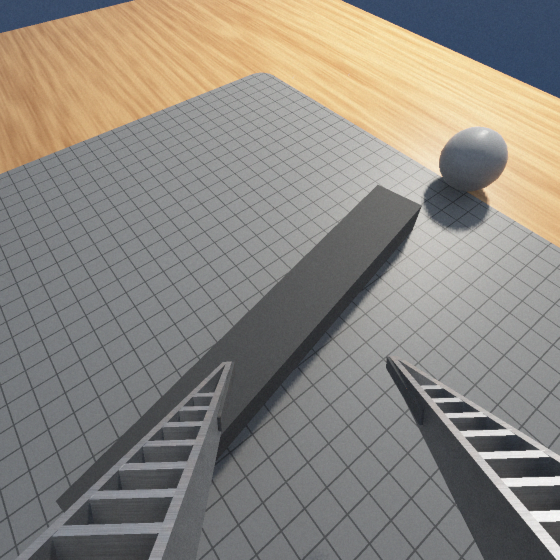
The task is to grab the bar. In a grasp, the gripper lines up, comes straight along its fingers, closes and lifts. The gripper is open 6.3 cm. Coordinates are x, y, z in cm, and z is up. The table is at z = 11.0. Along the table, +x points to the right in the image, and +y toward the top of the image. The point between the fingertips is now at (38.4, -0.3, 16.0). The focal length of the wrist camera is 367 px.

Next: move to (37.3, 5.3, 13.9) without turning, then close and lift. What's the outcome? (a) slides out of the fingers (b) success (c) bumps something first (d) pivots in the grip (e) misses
e

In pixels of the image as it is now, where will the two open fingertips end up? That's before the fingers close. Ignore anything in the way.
(227, 286) and (341, 282)

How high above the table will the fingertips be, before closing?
2.9 cm

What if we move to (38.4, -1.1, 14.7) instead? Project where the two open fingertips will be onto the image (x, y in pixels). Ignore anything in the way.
(237, 397) and (383, 392)

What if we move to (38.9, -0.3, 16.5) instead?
(245, 362) and (400, 357)

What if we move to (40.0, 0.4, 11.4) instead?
(276, 389) and (395, 385)

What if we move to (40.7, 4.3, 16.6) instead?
(287, 270) and (420, 265)

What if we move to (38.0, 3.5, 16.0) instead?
(231, 290) and (363, 286)

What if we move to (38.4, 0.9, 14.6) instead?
(240, 355) and (375, 351)

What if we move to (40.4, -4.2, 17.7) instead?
(282, 463) and (482, 457)

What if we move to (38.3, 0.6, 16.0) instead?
(233, 347) and (379, 342)
